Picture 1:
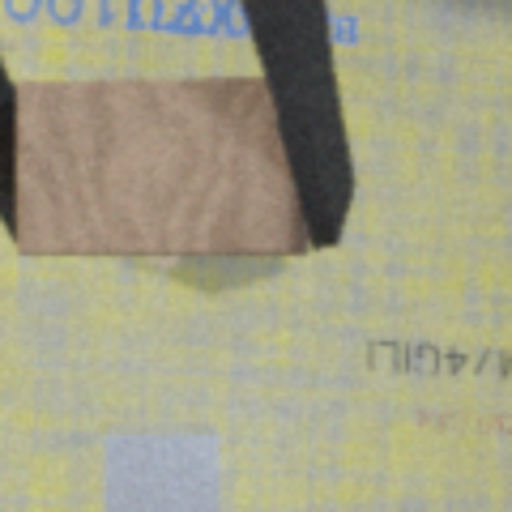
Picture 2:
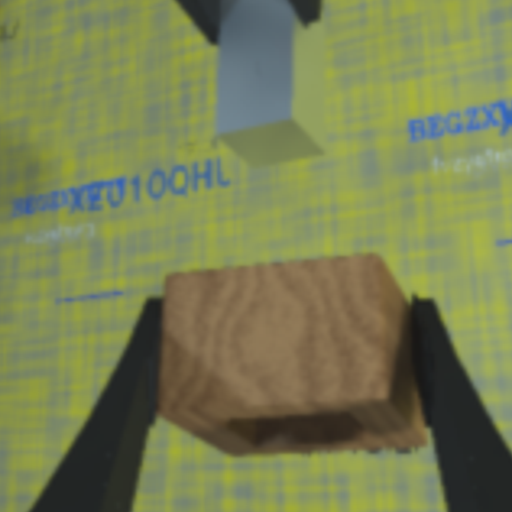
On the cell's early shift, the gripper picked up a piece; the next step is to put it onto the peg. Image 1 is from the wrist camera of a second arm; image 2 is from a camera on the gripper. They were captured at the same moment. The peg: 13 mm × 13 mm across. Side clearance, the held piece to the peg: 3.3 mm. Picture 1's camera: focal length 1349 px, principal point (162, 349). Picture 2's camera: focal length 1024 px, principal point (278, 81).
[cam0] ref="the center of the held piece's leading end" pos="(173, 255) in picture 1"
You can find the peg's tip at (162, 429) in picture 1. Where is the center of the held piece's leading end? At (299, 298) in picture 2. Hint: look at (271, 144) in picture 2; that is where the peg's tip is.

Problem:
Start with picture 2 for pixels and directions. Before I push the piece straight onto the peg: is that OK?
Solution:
No. Twist the piece 8° counterclockwise, as seen from its tail end. Shift the piece 4.4 mm left and 12.8 mm to the near side. Then slide it straight on.

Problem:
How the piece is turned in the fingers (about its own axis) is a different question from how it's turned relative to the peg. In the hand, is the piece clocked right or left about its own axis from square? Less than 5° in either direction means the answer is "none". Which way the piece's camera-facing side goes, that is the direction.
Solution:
Left

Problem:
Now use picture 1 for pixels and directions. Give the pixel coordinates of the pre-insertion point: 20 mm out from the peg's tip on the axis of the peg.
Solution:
(162, 258)

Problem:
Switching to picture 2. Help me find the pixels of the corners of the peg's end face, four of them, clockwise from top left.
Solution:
(214, 134), (292, 118), (326, 154), (253, 168)

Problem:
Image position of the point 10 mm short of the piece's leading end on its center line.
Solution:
(299, 362)

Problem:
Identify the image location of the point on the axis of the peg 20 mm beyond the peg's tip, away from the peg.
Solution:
(269, 267)

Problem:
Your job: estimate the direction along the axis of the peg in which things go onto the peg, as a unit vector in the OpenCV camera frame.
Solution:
[0.01, -0.86, 0.51]

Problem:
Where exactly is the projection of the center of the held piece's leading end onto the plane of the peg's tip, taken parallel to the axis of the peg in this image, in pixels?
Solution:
(299, 179)

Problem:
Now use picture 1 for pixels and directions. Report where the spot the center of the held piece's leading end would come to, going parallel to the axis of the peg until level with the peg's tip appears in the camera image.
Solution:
(173, 416)
